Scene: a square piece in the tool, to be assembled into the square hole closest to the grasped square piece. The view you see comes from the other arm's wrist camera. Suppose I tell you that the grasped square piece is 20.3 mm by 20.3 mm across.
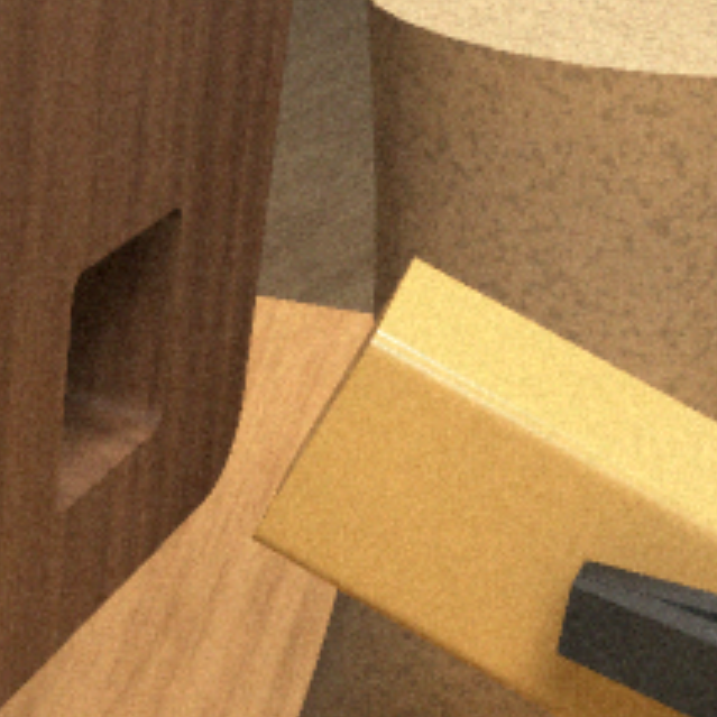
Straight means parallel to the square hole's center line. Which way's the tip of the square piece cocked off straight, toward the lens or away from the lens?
Toward
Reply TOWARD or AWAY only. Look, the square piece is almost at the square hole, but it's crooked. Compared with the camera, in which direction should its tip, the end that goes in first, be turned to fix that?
AWAY
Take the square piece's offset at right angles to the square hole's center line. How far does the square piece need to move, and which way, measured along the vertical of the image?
1.3 mm toward the bottom
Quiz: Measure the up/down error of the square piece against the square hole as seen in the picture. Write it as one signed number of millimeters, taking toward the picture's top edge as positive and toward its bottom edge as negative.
+1.3 mm
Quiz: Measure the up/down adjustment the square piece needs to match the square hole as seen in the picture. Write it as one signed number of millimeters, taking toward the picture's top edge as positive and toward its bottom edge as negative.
-1.3 mm
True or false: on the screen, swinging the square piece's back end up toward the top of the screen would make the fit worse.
False
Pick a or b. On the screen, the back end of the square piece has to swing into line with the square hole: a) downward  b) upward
b
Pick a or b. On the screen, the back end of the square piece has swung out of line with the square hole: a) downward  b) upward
a
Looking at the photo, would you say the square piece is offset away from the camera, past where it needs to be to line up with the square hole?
Yes
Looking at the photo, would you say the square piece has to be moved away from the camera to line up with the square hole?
No
